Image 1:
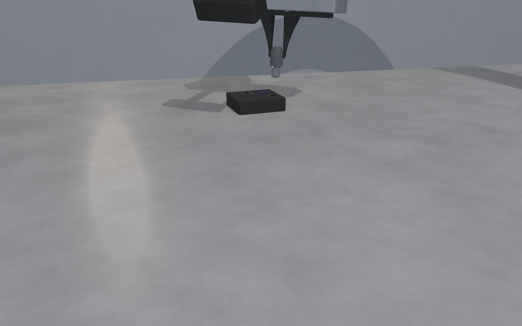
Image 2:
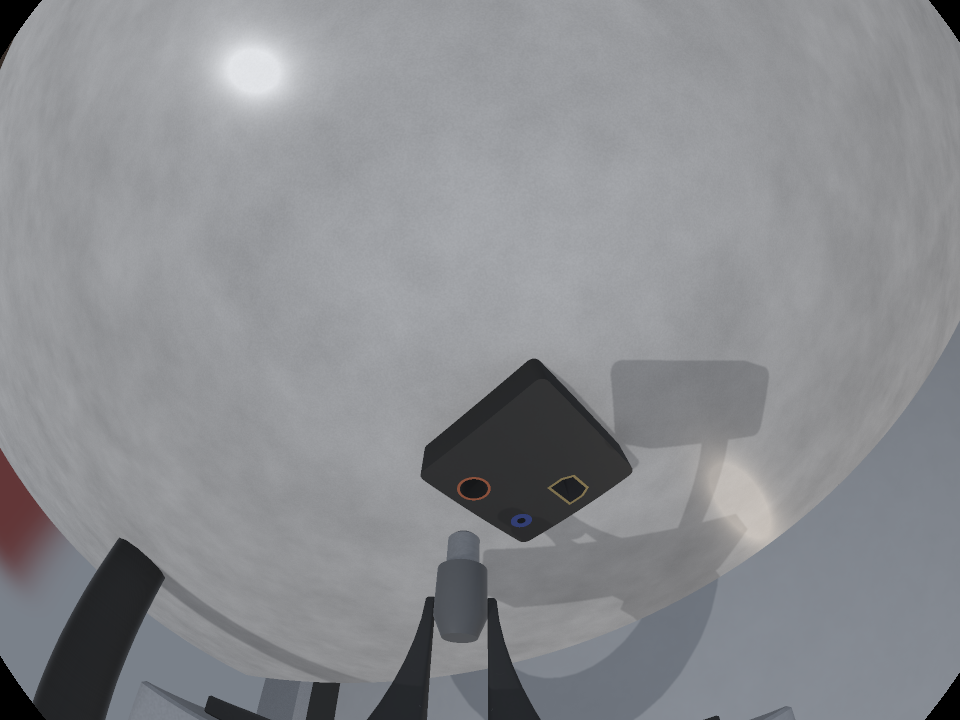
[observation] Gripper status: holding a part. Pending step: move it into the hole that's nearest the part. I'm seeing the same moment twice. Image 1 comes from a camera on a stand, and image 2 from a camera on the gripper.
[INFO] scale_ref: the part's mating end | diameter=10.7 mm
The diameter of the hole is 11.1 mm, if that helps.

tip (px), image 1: (275, 77)
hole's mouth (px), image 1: (272, 95)
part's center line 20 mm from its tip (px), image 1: (276, 61)
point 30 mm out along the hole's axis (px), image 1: (272, 72)
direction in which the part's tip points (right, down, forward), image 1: [-0.05, 0.95, 0.31]
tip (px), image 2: (464, 536)
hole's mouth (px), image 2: (473, 489)
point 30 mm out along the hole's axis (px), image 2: (475, 550)
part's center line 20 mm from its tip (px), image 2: (461, 586)
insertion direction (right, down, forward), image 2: [-0.04, -0.40, 0.91]
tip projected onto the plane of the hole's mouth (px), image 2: (464, 489)
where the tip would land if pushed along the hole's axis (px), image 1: (275, 96)
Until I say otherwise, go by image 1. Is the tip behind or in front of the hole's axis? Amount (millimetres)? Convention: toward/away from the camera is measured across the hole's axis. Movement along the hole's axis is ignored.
in front, 2 mm
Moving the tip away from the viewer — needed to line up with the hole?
yes
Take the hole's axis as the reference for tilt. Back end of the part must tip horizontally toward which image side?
Left
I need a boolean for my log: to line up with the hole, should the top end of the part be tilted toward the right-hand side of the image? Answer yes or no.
no
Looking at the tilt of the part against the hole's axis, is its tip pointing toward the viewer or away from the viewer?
toward
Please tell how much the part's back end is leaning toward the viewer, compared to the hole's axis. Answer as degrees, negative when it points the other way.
-2
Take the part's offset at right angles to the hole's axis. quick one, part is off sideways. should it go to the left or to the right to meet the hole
to the left
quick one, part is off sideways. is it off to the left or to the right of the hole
to the right
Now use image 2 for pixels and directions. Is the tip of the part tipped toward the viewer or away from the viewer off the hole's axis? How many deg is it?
toward, 3 degrees
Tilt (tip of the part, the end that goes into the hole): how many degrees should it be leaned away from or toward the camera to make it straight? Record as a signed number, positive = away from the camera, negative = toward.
3°
